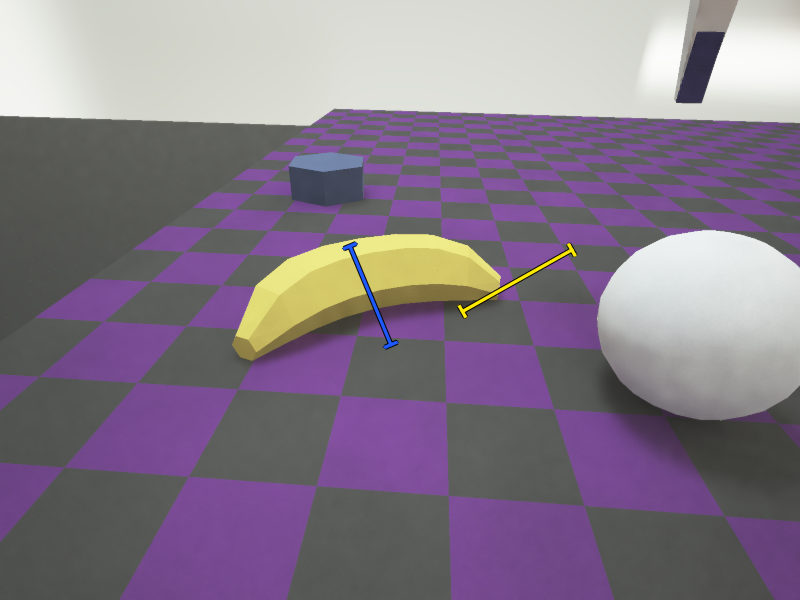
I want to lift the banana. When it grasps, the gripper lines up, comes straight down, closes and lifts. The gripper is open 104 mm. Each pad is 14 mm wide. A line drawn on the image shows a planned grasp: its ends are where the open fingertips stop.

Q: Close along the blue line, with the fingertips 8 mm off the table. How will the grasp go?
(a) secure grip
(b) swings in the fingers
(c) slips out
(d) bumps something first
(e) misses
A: a
